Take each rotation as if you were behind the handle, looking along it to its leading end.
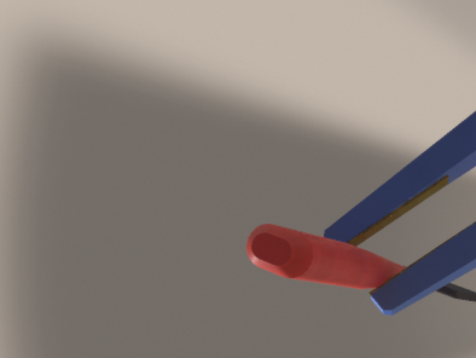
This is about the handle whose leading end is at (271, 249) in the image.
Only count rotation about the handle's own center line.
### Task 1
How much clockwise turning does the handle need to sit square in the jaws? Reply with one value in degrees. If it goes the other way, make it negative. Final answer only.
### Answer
-30
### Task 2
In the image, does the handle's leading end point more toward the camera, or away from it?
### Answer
Toward
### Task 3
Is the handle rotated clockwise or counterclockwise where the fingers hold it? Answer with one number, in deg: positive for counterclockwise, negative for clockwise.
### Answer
-30
